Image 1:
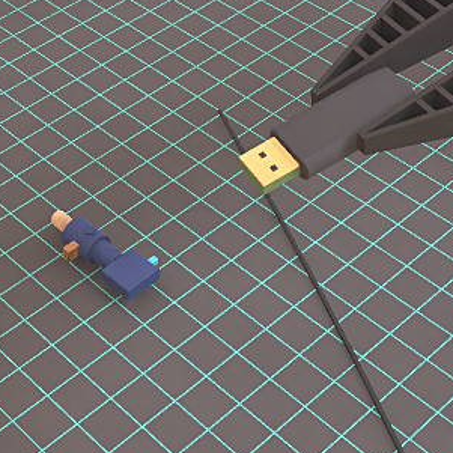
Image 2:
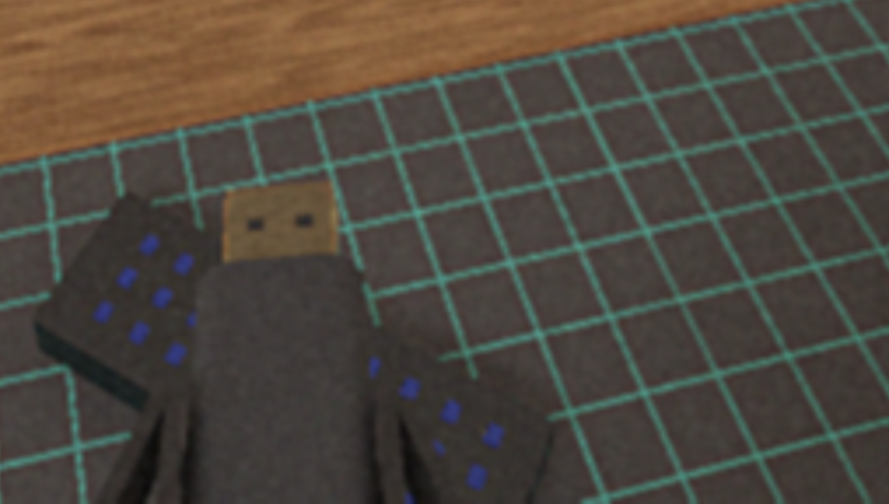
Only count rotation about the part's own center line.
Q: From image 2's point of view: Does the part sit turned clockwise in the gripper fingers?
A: no
